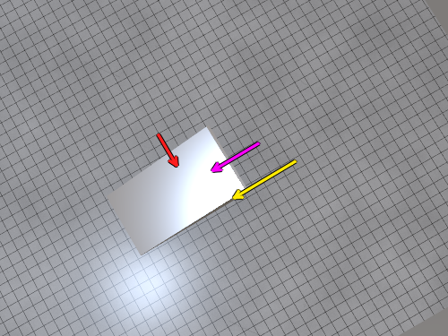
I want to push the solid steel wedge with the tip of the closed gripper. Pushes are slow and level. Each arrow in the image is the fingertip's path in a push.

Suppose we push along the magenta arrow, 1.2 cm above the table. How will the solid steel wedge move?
It slides along with almost no turn.
